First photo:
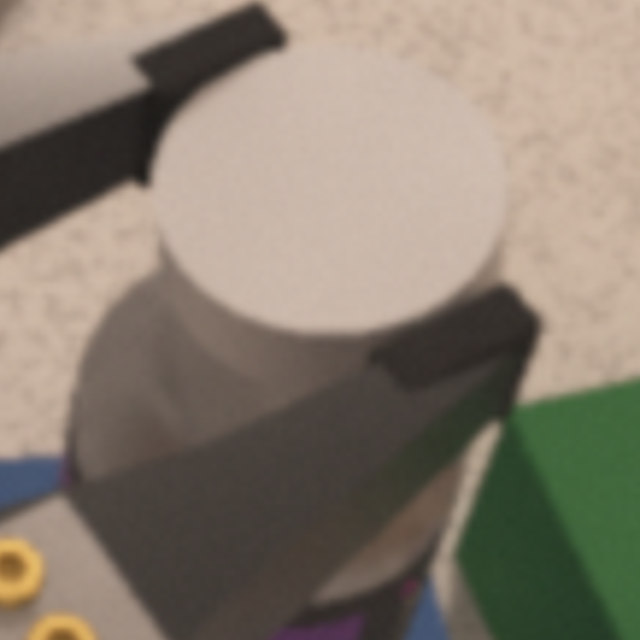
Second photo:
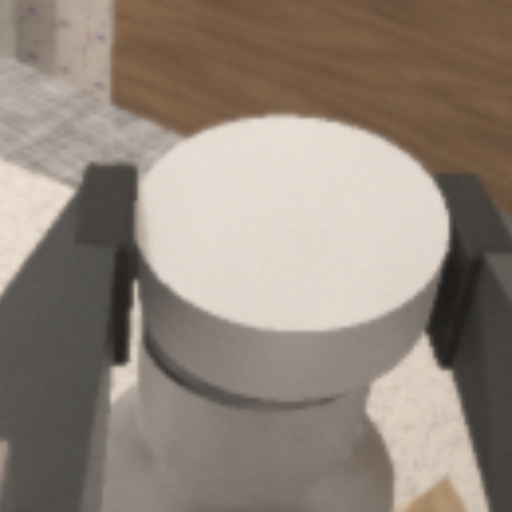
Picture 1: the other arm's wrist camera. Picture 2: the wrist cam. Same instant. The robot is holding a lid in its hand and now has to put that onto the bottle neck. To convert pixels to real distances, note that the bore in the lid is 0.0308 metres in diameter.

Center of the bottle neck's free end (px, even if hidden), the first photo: (308, 268)
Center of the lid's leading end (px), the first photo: (330, 249)
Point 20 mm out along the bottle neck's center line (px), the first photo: (338, 151)
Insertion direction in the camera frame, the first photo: [-0.01, 0.65, 0.76]
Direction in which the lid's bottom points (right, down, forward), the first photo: [0.16, 0.62, 0.77]
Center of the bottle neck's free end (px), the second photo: (261, 322)
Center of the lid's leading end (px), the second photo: (285, 283)
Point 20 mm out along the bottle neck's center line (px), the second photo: (280, 181)
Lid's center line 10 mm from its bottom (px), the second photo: (291, 221)
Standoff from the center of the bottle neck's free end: 6 mm
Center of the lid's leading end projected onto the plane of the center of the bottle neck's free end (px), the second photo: (279, 322)
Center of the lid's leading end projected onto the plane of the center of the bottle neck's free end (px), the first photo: (321, 283)
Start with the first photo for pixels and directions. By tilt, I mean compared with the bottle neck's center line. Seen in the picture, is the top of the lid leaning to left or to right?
left
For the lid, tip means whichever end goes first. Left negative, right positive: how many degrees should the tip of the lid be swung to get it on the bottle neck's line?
-9°
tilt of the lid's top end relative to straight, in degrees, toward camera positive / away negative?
+4°
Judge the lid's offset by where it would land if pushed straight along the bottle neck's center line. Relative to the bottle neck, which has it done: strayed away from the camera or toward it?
toward
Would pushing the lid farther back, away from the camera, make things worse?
No
